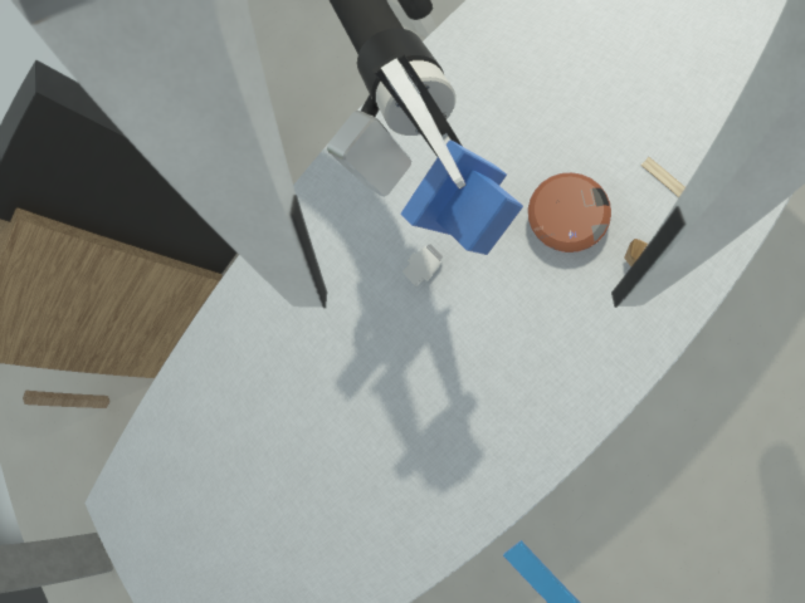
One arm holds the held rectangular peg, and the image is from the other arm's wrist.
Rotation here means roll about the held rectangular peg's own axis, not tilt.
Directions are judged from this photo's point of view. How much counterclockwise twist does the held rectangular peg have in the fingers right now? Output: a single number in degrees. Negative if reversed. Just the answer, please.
19
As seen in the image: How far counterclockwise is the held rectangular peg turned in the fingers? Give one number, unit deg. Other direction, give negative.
19
